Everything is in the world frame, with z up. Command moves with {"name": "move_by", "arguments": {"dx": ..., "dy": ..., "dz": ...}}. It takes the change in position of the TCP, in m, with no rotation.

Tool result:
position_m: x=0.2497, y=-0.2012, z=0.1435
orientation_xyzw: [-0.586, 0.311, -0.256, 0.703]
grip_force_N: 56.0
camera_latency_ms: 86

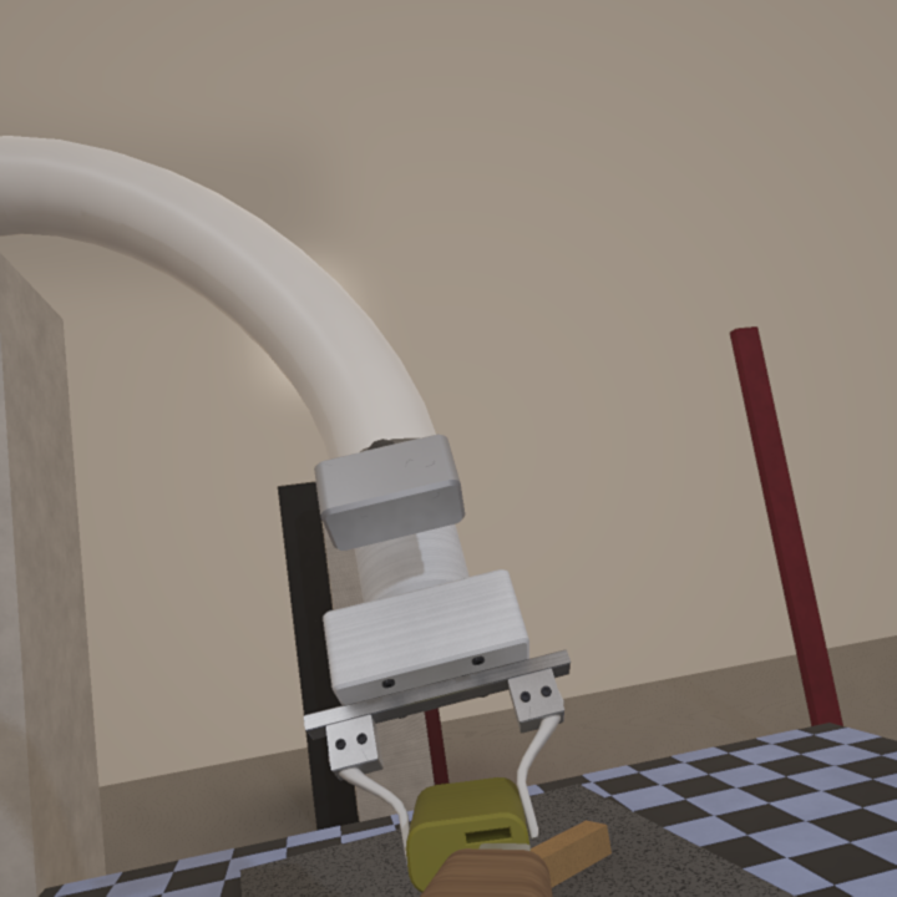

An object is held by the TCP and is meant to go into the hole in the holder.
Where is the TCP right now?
x=0.2497, y=-0.2012, z=0.1435
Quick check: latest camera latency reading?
86 ms
